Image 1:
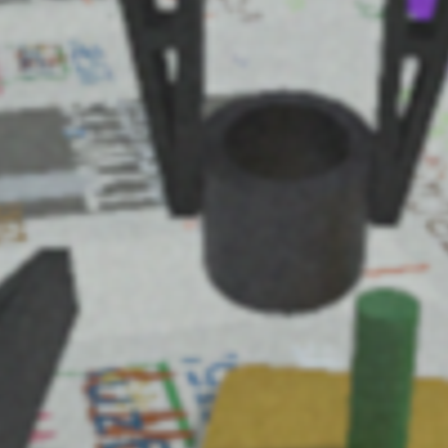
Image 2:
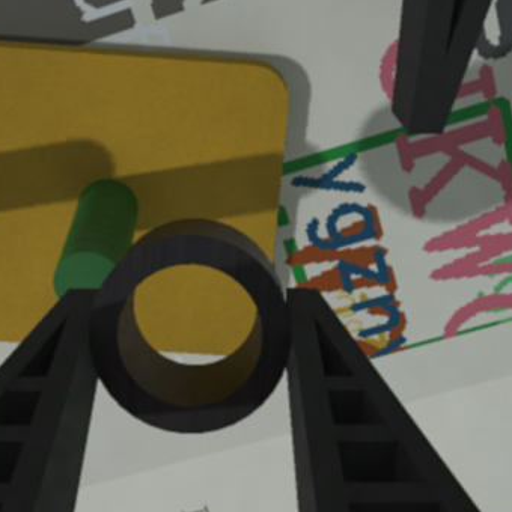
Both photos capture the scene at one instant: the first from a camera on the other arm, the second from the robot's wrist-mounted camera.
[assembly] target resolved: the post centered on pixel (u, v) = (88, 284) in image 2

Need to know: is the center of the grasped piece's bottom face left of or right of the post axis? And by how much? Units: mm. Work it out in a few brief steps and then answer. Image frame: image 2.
Leading end at [195, 304], post at [88, 284]
Gap along the axis ≈ 5.8 mm
Pushed straight on, it lands at [196, 283]
Its miss has a component of 106.9 px right
Scale that way ≈ 8.0 px/mm
Offset = 106.9 / 8.0 = 13.4 mm
Answer: Right, 13.4 mm
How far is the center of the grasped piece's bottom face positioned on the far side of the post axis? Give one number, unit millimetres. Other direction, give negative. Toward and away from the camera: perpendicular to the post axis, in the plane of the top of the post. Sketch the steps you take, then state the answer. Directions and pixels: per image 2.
Image 2: leading end at [195, 304], post at [88, 284]
Image 1: leading end at [284, 258], post at [388, 302]
Let g be the gap along the axis, d the offset away from image 2's camera, and s the offset to the right in image 2
s ≈ 13.4 mm
In image 2 it looks -1.0 mm out along the axis: 0.46 g + 0.88 d - 0.1 s = -1.0
In image 1 it looks 4.5 mm out along the axis: 0.88 g + 0.47 d + 0.05 s = 4.5
Solving: g = 5.8 mm, d = -2.6 mm
Answer: -2.6
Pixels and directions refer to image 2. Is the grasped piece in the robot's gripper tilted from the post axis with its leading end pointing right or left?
Right
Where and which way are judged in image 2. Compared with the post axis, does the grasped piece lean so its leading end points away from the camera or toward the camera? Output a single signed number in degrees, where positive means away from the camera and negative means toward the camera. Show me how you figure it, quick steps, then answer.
If it were straight, the grasped piece would be seen about 27° from end-on
It's seen about 10° from end-on
Its rear end leans 27 - 10 = 17° toward the camera, so its leading end points away from the camera
Answer: 17
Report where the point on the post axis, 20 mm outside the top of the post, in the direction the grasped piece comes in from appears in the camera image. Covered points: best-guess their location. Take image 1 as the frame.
[399, 158]
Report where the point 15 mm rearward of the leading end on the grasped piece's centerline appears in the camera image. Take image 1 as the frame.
[286, 167]
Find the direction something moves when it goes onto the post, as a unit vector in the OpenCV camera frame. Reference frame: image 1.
[-0.07, 0.87, 0.48]
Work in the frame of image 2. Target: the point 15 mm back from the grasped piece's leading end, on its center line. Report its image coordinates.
[191, 328]
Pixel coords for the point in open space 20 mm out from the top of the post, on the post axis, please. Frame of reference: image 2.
[66, 365]
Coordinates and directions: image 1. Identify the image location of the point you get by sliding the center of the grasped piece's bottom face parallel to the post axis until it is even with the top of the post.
[283, 298]
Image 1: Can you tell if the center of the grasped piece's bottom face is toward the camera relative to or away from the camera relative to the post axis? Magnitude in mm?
Toward, 0.4 mm
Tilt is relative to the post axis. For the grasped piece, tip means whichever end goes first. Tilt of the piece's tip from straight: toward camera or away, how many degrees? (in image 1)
Away, 18°
